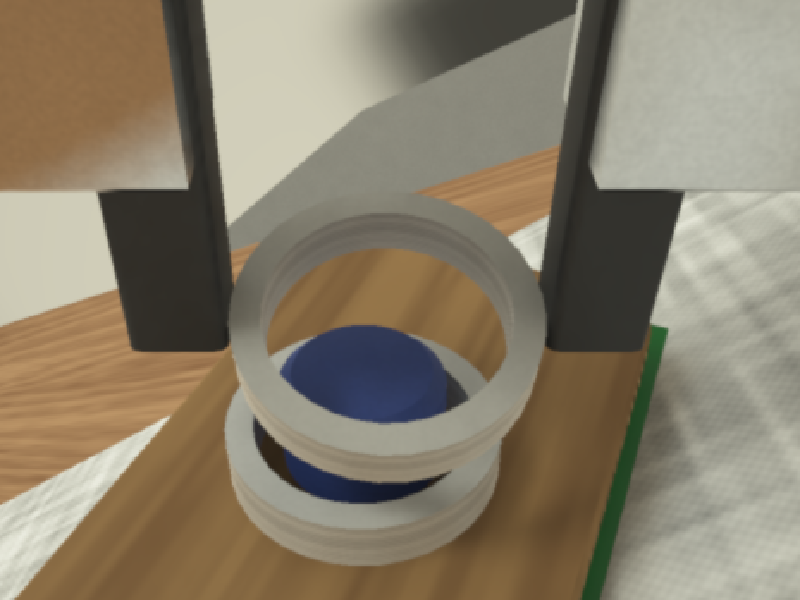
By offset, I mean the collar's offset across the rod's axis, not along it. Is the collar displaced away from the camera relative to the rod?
No
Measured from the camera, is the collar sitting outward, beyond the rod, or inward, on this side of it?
Inward
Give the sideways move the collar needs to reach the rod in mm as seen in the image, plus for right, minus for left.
-3.4 mm
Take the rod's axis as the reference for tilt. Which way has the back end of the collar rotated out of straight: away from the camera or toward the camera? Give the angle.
Toward the camera, 18°
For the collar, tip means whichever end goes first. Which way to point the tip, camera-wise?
Toward the camera.
